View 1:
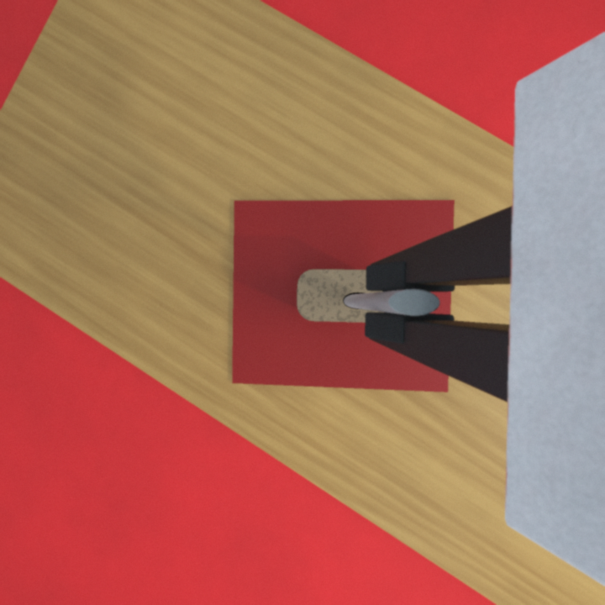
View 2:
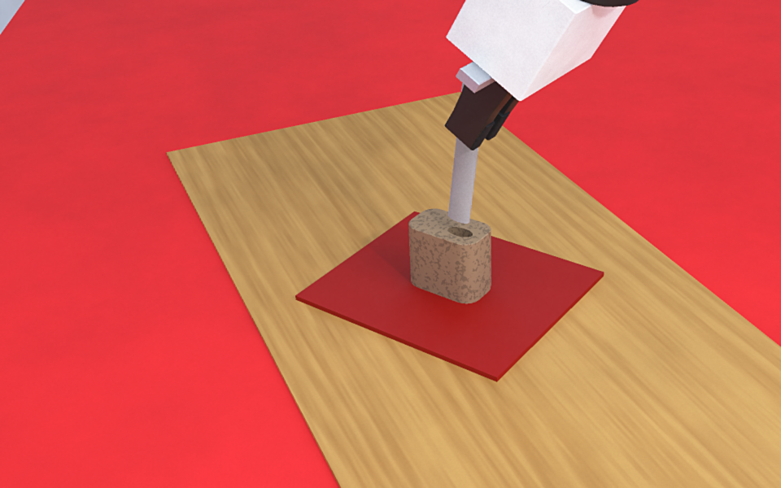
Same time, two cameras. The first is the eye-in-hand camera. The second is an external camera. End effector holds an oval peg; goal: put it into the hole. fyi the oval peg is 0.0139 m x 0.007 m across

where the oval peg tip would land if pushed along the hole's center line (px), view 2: (458, 231)
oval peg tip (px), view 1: (357, 301)
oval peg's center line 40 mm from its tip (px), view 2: (465, 156)
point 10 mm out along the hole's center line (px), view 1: (359, 301)
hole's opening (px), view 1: (358, 300)
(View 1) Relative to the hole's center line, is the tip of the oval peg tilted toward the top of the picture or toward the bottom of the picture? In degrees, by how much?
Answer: down, 2°
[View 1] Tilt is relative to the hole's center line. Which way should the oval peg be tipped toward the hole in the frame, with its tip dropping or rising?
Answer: rising
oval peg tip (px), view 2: (458, 218)
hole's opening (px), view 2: (460, 232)
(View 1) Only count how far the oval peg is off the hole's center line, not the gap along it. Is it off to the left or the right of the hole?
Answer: left
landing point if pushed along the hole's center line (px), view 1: (356, 300)
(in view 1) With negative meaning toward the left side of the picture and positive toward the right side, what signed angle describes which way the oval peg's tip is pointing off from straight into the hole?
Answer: -6°
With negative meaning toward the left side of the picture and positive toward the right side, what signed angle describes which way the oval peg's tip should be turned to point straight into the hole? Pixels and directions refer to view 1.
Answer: +6°
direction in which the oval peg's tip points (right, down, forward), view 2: [-0.06, 0.84, 0.55]
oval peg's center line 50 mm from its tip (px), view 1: (383, 301)
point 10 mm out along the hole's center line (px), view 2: (459, 216)
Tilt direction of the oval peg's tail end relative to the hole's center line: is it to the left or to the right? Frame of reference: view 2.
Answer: right
